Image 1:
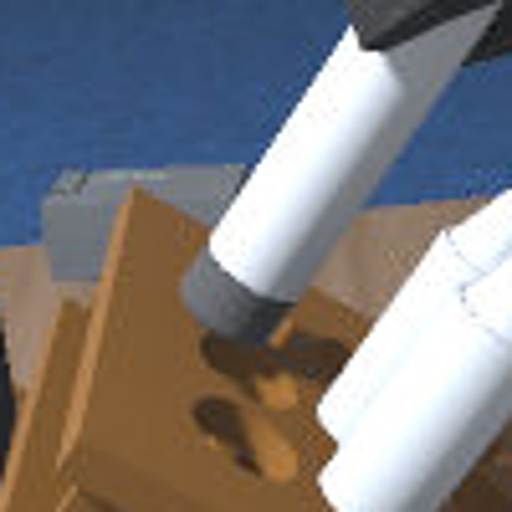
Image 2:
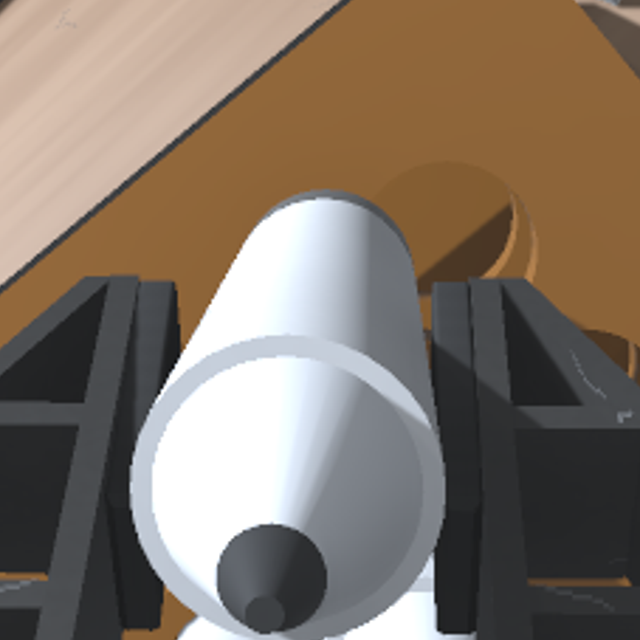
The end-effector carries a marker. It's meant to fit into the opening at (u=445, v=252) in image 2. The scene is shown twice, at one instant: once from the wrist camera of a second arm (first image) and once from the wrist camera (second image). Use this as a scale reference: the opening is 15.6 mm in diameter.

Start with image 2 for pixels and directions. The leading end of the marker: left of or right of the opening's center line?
Left

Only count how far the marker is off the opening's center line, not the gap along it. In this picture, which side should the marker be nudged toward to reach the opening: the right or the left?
It should be nudged toward the right.

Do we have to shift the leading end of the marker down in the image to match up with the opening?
No

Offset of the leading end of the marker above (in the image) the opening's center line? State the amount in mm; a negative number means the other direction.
-2
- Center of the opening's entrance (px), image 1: (250, 311)
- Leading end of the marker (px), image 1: (221, 317)
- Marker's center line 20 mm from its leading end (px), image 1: (297, 205)
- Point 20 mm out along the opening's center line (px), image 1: (324, 203)
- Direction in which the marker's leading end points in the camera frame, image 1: [-0.53, 0.78, 0.34]
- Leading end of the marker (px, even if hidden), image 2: (326, 274)
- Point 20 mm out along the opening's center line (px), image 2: (456, 286)
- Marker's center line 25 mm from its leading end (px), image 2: (317, 323)
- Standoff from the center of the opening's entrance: 1 mm
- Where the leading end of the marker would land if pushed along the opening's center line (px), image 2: (327, 273)
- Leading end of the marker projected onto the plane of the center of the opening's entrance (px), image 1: (219, 321)

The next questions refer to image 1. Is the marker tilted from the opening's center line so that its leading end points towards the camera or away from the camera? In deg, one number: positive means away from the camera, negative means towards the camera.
0

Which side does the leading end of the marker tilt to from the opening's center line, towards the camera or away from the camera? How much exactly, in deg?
0°

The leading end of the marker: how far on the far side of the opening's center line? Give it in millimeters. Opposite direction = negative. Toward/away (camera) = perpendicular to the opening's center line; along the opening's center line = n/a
-10

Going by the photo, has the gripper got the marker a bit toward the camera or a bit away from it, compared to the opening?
A bit toward the camera, 10 mm.
